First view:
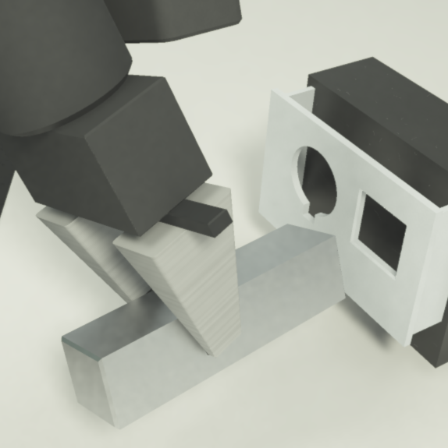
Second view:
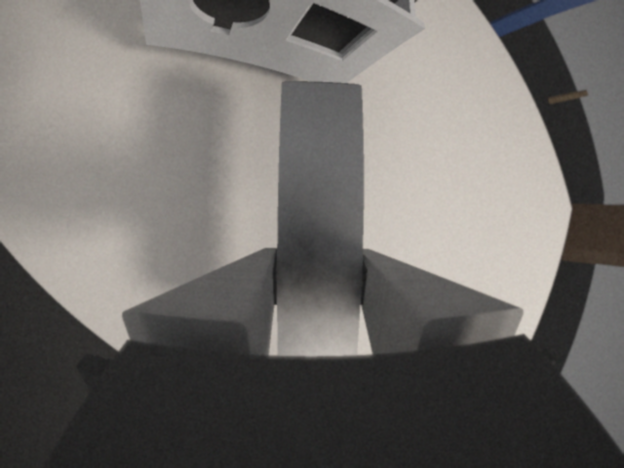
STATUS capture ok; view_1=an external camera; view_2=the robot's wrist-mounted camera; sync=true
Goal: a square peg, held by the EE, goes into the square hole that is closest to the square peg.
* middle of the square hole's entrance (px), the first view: [377, 234]
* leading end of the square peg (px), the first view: [317, 259]
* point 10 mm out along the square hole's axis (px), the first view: [360, 240]
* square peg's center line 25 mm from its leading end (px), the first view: [277, 281]
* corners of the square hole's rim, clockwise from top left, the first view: [360, 190], [405, 226], [393, 277], [351, 241]
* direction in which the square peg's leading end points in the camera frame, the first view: [0.79, -0.33, 0.52]
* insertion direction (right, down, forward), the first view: [0.86, -0.26, 0.44]
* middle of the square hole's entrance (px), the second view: [329, 34]
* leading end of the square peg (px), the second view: [319, 96]
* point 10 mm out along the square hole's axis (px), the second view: [327, 50]
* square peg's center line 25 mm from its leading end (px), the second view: [319, 152]
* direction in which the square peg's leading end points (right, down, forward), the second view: [0.02, -1.00, -0.05]
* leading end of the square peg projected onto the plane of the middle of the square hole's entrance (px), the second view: [328, 35]
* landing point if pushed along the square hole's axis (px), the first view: [376, 236]
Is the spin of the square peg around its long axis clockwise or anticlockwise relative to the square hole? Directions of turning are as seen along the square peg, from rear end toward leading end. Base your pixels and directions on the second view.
anticlockwise
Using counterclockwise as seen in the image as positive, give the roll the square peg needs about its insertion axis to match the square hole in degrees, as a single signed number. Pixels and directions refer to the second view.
-21.8
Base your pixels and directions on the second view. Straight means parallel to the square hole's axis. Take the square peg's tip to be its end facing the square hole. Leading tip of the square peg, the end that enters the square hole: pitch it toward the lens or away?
Away
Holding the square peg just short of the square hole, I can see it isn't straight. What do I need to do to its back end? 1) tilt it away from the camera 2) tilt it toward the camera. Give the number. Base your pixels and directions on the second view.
2
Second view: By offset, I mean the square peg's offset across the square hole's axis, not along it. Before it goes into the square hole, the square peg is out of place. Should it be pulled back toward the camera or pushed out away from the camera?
Pulled back
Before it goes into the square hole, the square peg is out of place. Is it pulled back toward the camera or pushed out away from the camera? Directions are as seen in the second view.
Pushed out
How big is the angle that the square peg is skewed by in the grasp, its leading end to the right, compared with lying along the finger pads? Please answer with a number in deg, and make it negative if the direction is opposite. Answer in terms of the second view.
0.0
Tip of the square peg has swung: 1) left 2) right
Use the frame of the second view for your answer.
1
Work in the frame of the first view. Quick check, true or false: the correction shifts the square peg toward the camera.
True
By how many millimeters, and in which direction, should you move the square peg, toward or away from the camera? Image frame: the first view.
1 mm toward the camera
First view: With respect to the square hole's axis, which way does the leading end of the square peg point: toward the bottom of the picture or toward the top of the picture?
up
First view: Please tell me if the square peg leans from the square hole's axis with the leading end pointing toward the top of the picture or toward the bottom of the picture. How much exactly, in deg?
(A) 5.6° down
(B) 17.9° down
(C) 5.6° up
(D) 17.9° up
C
